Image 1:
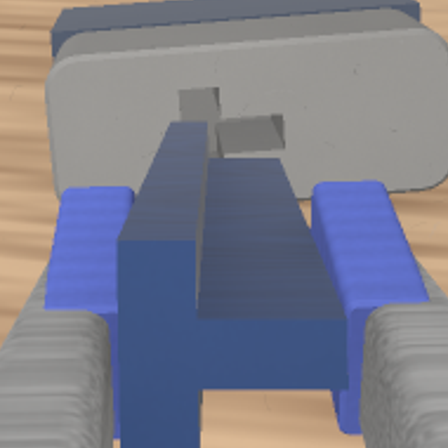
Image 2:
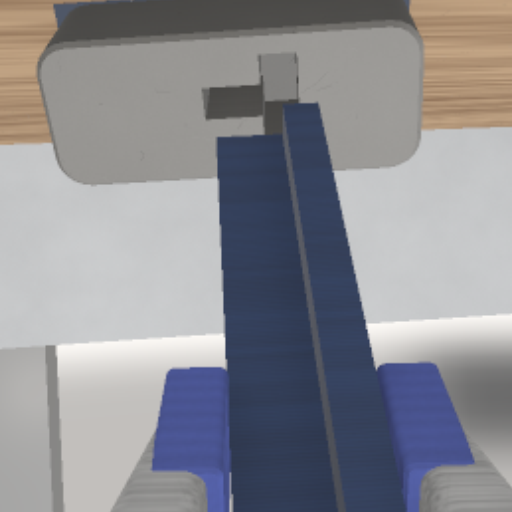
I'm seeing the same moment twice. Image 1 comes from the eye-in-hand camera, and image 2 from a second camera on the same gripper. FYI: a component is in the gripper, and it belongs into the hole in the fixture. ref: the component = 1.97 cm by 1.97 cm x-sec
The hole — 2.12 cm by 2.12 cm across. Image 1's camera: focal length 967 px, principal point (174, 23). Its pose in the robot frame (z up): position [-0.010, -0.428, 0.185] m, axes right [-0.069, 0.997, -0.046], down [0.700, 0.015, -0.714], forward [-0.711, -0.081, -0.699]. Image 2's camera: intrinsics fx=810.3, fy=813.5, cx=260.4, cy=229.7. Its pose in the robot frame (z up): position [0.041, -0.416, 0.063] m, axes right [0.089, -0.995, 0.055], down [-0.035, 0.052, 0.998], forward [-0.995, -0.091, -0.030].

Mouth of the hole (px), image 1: (233, 135)
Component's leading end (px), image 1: (225, 174)
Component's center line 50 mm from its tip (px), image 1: (227, 237)
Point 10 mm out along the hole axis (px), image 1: (237, 150)
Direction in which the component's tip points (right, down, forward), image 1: [0.05, -0.01, 1.00]
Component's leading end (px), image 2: (266, 147)
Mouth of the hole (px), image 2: (251, 101)
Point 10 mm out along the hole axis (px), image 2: (250, 120)
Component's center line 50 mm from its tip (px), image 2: (290, 344)
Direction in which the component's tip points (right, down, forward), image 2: [-0.07, -0.67, 0.74]
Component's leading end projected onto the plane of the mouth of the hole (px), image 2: (266, 99)
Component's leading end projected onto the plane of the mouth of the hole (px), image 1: (216, 138)
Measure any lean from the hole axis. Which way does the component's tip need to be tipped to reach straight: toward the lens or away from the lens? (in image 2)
Away from the lens, by 9°.
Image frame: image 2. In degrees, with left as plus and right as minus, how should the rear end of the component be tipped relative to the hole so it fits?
+4°
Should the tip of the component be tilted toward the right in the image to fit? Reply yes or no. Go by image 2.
yes
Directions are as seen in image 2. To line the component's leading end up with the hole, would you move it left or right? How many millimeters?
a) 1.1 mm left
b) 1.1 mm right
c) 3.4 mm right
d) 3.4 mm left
d
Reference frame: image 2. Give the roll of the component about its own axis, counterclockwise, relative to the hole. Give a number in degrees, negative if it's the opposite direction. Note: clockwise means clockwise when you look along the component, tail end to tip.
-3
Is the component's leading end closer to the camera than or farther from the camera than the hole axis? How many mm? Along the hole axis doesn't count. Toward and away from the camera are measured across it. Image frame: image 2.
Closer, 0.5 mm
